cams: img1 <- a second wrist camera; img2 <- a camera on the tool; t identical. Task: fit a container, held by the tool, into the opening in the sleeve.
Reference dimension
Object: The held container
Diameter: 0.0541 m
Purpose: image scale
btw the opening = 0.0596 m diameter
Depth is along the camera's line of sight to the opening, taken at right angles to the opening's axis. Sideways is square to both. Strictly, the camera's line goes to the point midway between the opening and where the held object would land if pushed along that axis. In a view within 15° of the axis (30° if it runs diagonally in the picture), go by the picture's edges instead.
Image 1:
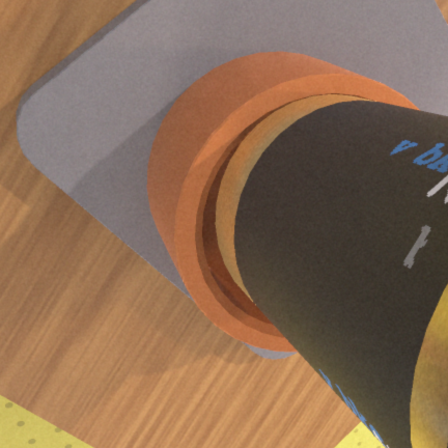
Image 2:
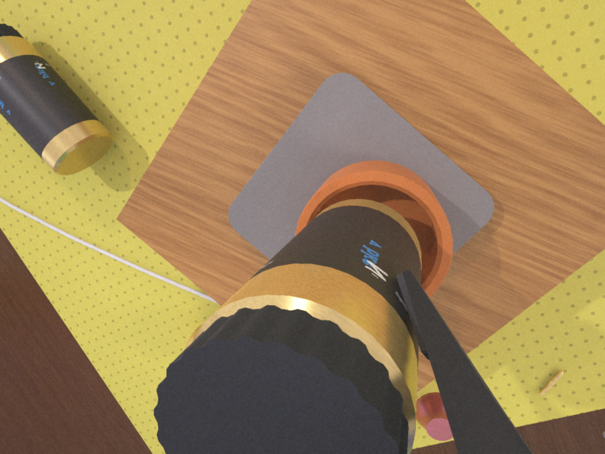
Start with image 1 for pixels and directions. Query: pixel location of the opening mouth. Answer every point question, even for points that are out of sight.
(328, 224)
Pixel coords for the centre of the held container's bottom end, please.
(327, 210)
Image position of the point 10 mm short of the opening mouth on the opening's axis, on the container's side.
(345, 239)
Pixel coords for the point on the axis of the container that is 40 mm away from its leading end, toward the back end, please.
(418, 262)
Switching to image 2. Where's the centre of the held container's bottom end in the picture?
(360, 255)
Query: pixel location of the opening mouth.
(370, 249)
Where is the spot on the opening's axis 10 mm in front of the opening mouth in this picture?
(369, 257)
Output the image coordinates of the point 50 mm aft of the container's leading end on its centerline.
(336, 305)
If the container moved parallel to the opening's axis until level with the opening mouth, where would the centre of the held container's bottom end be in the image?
(360, 253)
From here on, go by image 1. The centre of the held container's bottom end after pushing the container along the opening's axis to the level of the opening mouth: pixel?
(322, 206)
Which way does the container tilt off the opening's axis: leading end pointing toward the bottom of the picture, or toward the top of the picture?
down
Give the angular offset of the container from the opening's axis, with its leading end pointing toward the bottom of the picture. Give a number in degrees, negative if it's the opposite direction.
+5
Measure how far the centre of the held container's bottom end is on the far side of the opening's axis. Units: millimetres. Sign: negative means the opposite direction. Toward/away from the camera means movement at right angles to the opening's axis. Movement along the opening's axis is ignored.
-4.5
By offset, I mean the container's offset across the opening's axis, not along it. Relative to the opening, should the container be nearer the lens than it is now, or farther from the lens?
Farther
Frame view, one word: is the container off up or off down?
up
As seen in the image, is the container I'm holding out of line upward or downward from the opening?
upward
